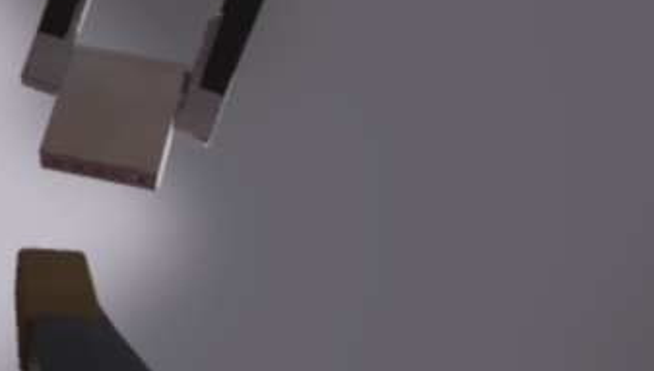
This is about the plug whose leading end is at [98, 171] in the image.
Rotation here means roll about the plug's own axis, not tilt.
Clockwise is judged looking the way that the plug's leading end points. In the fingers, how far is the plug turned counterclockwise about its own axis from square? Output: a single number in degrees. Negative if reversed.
-11.5
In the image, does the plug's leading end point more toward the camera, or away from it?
toward
